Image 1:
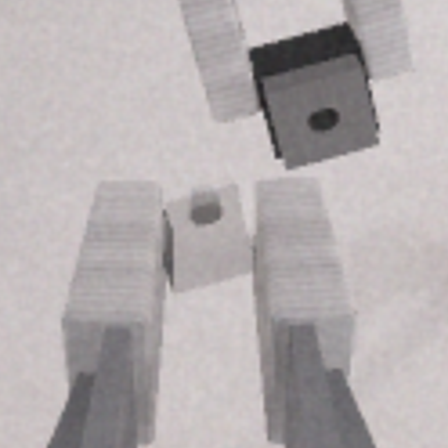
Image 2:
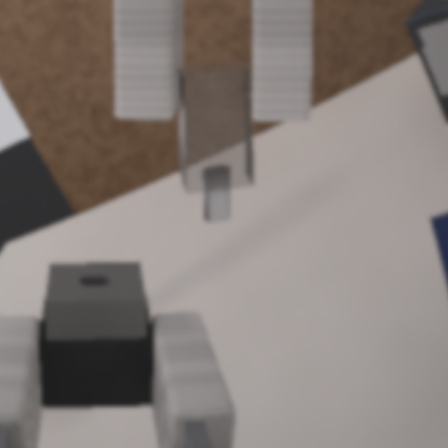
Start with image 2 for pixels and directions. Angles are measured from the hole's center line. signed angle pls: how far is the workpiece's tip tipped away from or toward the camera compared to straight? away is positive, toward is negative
+6°
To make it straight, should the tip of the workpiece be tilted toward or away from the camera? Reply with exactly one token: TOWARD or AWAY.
TOWARD
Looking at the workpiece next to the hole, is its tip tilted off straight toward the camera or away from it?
Its tip is tilted off away from the camera.
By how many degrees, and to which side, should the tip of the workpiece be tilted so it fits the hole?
3° to the left
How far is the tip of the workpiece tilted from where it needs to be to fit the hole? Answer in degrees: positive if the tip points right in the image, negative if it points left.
+3°
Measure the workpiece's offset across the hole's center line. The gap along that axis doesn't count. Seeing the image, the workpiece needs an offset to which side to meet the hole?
The left
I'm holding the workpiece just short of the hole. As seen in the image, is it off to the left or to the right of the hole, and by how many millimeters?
To the right, 22.5 mm
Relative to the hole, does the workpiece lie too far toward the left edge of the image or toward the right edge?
It lies too far toward the right edge.
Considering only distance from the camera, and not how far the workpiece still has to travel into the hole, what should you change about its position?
Move it closer to the camera
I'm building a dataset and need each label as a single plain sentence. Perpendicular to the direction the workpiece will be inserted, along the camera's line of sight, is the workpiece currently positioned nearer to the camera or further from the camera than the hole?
It is positioned further from the camera.
